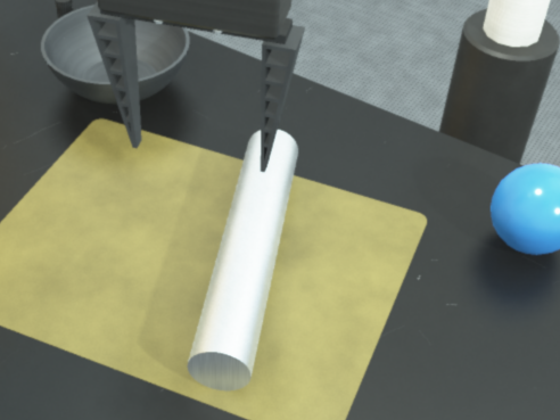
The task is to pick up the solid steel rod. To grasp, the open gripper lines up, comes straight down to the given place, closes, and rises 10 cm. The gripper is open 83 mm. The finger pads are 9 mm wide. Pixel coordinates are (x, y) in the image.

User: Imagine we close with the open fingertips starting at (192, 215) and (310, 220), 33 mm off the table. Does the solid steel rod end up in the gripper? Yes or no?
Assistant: No
